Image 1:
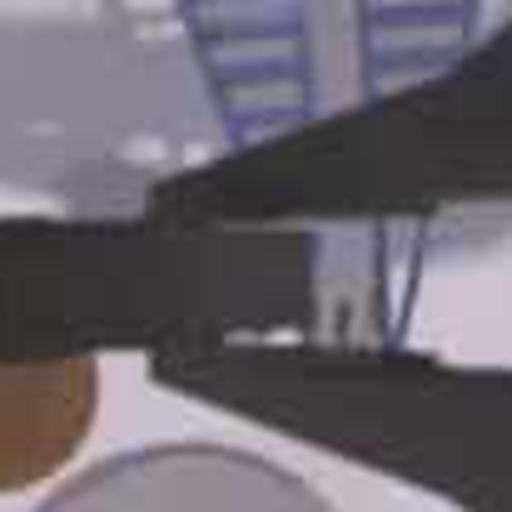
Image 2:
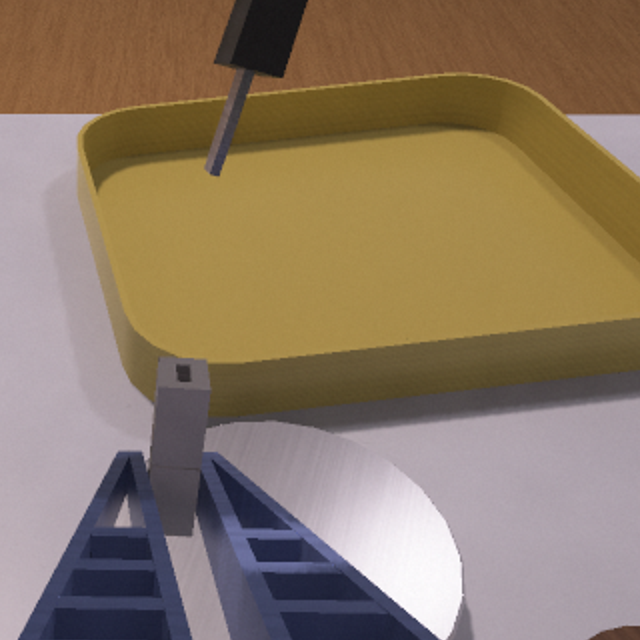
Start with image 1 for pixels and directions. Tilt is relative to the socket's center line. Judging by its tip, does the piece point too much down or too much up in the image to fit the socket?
up
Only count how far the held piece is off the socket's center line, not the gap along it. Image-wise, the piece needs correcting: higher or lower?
Lower
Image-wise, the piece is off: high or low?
High
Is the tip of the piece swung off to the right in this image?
Yes.
